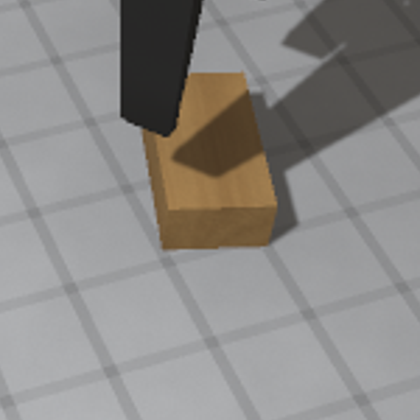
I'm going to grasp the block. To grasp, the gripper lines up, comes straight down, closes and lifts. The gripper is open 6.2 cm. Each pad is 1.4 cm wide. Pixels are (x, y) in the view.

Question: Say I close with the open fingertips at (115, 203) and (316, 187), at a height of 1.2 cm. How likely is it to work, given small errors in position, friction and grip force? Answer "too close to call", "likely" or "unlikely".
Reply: likely
